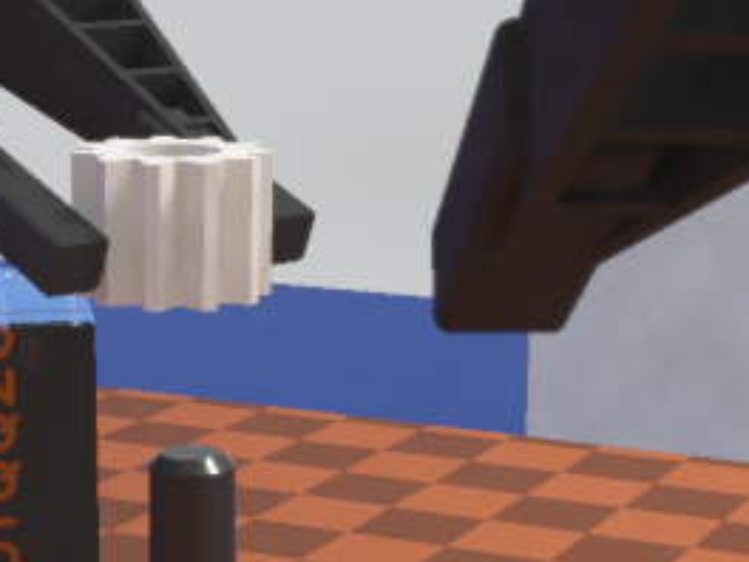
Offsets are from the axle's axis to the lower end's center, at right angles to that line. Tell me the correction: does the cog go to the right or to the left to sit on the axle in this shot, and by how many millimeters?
To the right, 2.9 millimeters

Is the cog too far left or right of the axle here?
left
